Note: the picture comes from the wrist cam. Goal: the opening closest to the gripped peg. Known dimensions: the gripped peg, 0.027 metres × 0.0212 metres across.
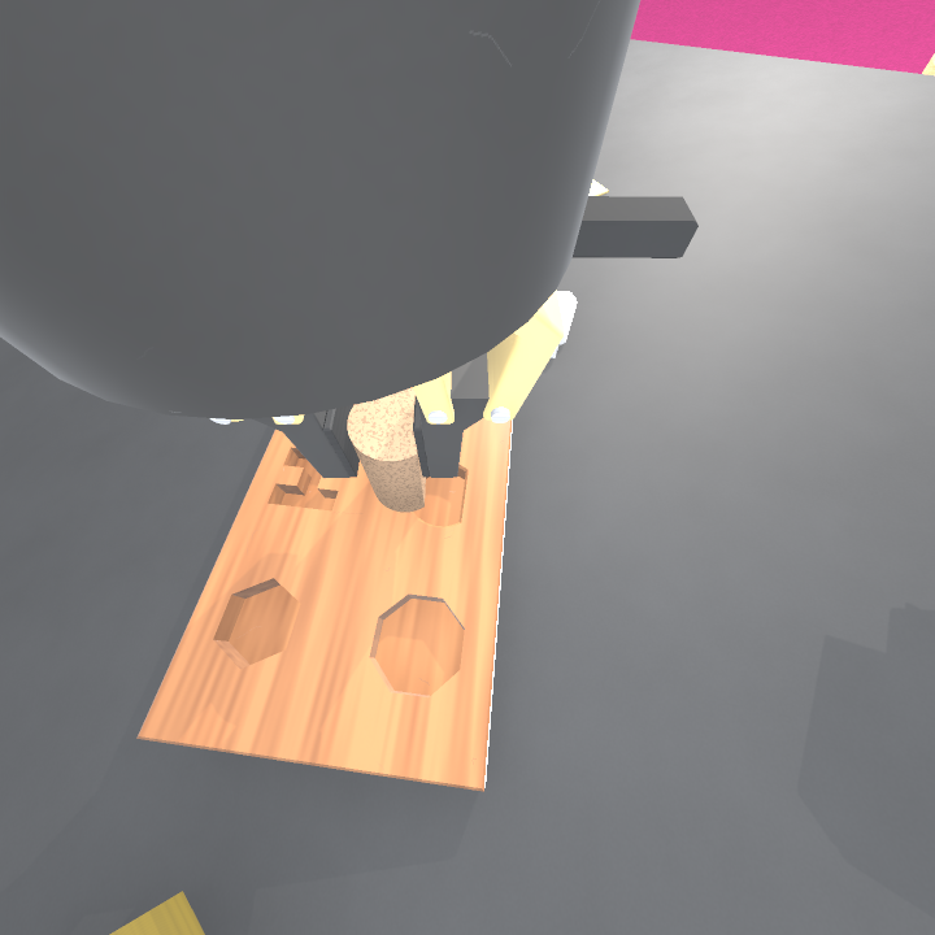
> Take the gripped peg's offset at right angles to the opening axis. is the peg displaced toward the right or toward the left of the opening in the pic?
toward the left
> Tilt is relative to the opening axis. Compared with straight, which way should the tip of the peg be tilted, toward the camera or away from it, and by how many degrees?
Toward the camera, 2.9°
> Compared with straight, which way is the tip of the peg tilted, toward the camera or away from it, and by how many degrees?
Away from the camera, 2.9°
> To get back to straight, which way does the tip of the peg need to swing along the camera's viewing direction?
Toward the camera
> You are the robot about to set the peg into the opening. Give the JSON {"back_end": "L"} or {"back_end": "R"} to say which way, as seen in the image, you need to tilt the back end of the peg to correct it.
{"back_end": "L"}
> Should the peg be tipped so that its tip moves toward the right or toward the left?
Its tip should move toward the right.
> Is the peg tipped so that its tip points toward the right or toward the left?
Its tip points toward the left.
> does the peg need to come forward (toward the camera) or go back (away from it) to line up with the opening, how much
forward, 7.9 mm
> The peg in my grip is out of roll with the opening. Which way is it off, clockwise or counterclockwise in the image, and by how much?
Counterclockwise, by 7.5°.
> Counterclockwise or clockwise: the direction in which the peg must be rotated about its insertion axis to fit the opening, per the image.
clockwise
